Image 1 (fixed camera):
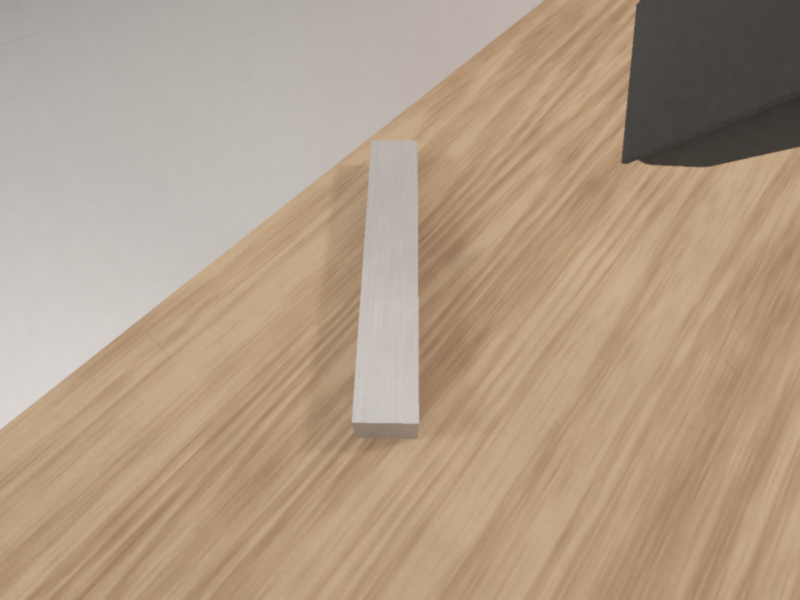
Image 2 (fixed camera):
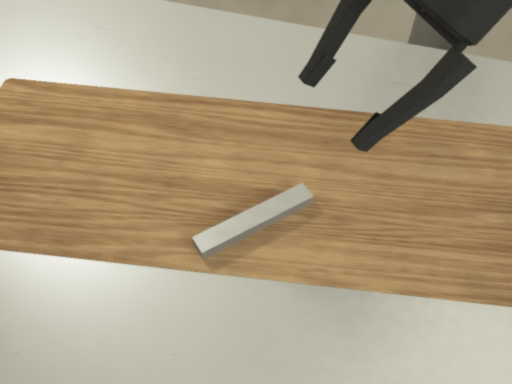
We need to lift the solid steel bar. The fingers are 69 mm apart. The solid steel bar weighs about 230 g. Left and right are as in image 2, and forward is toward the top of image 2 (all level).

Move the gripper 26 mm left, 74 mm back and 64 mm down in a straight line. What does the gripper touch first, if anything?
Nothing
